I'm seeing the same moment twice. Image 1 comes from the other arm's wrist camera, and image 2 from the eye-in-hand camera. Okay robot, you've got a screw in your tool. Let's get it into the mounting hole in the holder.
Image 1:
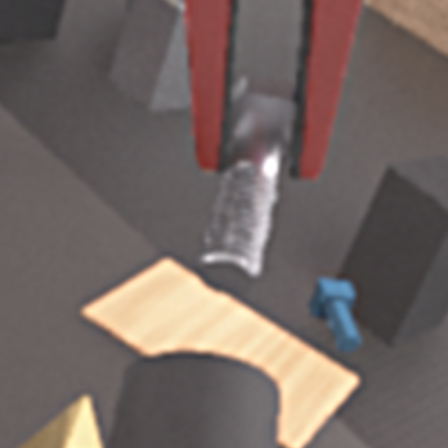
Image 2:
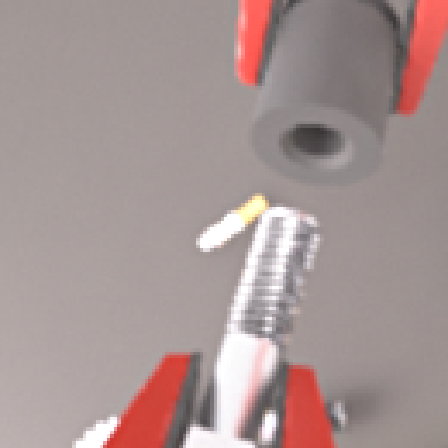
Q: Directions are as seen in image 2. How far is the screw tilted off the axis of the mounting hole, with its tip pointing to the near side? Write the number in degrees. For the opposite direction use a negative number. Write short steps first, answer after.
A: Tip at (292, 222)
30 mm back along its center line: (247, 368)
If it were straight, that would be at (262, 365)
The difference has a component of 7.4 px to the far side
At about 2.29 px/mm, that's 7.4 / 2.29 = 3.2 mm
Its back end leans asin(3.2 / 30) = 6° that way, so its tip points to the near side
=> 6

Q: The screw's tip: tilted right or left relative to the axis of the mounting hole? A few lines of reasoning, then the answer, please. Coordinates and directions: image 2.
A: Tip at (292, 222)
30 mm back along its center line: (247, 368)
If it were straight, that would be at (262, 365)
The difference has a component of 13.9 px left
At about 5.62 px/mm, that's 13.9 / 5.62 = 2.5 mm
Its back end leans asin(2.5 / 30) = 5° that way, so its tip points right
=> Right

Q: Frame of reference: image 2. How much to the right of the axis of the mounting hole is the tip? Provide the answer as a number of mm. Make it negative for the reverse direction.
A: -1.7

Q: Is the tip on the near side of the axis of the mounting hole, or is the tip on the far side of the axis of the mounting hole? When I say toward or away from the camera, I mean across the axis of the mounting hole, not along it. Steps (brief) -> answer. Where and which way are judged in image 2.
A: Image 2: tip at (292, 222), mounting hole at (316, 147)
Image 1: tip at (225, 277), mounting hole at (201, 390)
Let g be the gap along the axis, d the offset away from image 2's camera, and s the offset to the right in image 2
s ≈ -1.7 mm
In image 2 it looks 15.5 mm out along the axis: 0.8 g + 0.59 d = 15.5
In image 1 it looks 21.6 mm out along the axis: 0.89 g - 0.46 d - 0.02 s = 21.6
Solving: g = 22.2 mm, d = -3.9 mm
=> Near side

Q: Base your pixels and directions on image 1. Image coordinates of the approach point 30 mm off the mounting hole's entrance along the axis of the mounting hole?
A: (221, 255)

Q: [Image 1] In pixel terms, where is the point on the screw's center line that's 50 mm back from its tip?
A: (267, 113)

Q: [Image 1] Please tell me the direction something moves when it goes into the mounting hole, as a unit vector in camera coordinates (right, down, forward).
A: [-0.04, 0.78, -0.62]

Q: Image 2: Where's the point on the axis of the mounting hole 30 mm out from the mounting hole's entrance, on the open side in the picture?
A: (291, 268)

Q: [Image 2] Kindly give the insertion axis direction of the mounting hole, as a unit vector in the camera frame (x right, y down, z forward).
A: [0.14, -0.76, 0.64]

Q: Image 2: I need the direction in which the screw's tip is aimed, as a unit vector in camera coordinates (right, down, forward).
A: [0.24, -0.80, 0.55]

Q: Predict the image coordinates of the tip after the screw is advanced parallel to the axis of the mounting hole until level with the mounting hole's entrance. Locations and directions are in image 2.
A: (311, 134)

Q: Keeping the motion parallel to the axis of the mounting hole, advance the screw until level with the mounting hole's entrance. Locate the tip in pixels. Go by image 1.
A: (211, 381)

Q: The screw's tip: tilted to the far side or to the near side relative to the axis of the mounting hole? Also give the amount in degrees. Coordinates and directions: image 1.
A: Near side, 6°

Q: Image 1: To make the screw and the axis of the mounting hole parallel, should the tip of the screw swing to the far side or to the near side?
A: Far side
